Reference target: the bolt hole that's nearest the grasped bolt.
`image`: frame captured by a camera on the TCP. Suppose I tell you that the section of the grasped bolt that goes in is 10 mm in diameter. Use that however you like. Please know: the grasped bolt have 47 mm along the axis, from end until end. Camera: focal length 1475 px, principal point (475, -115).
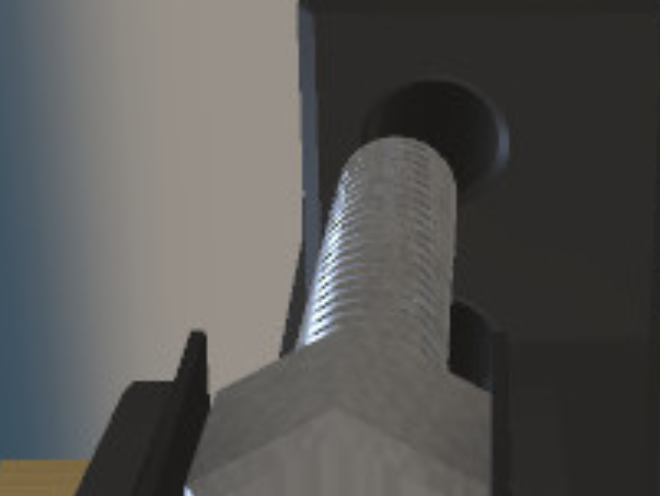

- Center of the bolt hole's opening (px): (434, 143)
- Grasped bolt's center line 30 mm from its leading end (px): (365, 396)
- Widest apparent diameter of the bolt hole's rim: 129 px
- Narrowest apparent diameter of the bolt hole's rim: 117 px
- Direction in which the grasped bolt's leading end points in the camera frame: [0.01, -0.22, 0.97]
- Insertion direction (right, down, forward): [0.01, -0.28, 0.96]
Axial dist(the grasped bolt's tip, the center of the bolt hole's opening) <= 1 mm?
No
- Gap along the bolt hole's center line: 8.5 mm
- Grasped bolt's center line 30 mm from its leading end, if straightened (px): (369, 421)
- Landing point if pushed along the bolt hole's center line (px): (402, 143)
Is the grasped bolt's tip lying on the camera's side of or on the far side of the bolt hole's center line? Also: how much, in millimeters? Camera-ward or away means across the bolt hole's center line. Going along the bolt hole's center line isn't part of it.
Far side, 0.3 mm
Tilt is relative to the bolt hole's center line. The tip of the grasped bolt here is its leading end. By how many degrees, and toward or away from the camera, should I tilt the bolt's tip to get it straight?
3 degrees, toward the camera.
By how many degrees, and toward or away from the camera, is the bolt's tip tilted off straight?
3 degrees, away from the camera.
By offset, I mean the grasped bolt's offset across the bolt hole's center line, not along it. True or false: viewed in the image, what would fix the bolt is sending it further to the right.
True
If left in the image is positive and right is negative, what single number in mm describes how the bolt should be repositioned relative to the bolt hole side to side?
-2.7 mm
